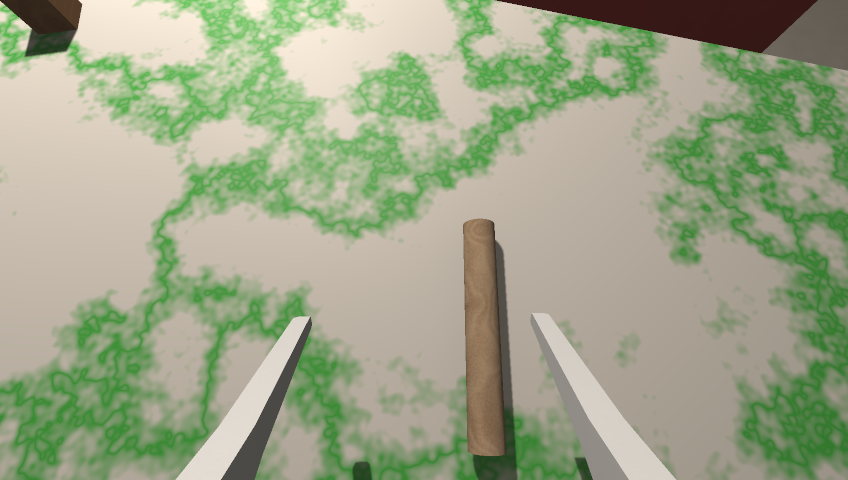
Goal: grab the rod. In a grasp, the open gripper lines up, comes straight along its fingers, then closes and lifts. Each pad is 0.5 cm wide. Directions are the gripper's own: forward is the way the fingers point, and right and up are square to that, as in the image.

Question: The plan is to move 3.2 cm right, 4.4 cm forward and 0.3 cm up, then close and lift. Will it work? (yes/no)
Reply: no
